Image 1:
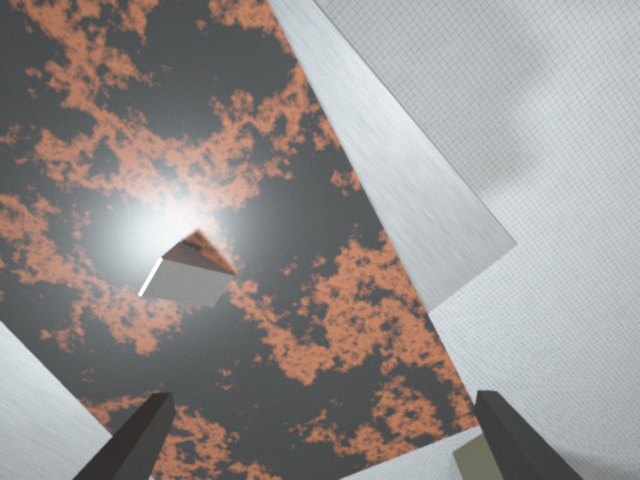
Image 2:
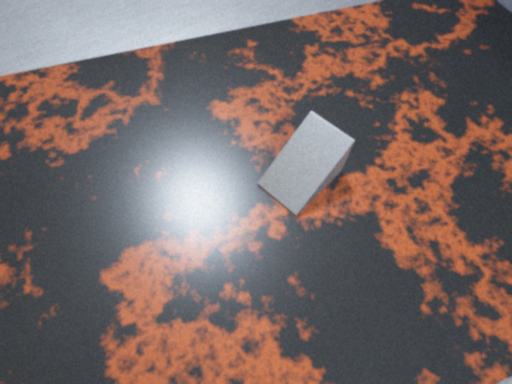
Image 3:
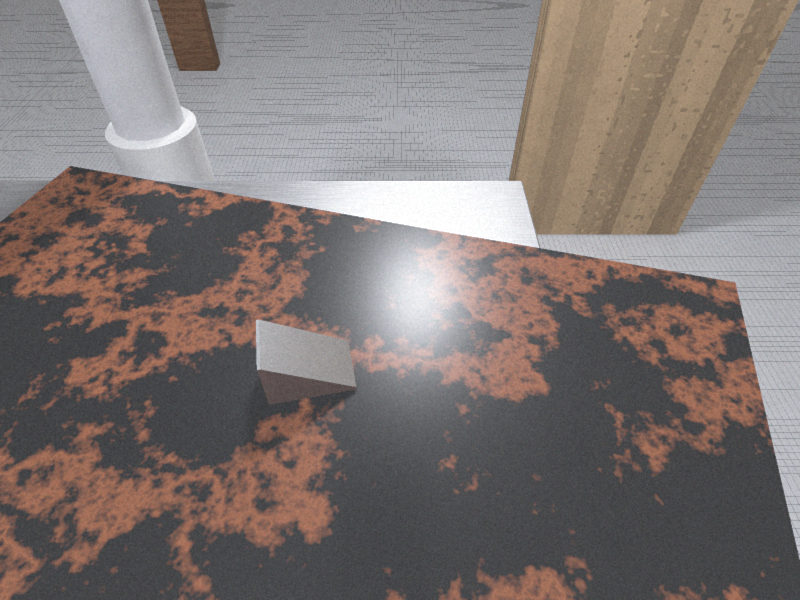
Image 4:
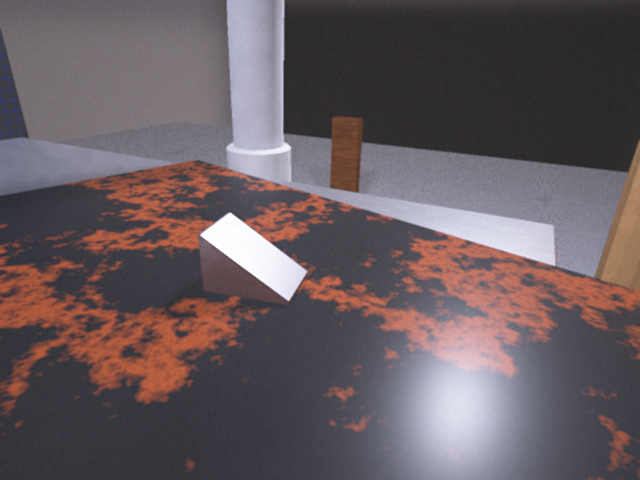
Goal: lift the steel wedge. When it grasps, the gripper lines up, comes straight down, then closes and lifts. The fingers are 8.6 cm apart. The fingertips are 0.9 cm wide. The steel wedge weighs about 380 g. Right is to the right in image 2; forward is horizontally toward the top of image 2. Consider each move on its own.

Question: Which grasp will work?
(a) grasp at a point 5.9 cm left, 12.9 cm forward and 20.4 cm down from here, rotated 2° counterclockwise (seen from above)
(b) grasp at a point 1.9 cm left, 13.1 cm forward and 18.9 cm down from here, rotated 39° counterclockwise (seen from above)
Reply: (b)
